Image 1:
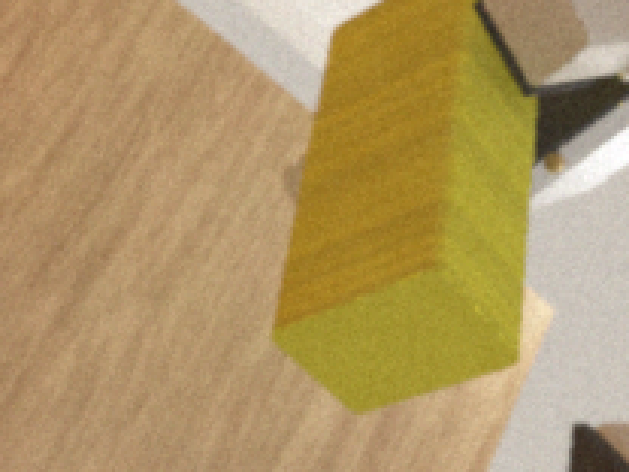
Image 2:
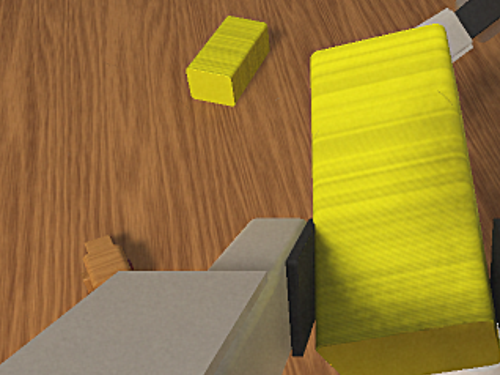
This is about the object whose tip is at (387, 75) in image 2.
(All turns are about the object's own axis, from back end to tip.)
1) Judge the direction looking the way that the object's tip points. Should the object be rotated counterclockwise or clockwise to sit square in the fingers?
clockwise
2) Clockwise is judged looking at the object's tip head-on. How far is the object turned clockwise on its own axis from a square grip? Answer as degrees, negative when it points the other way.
12
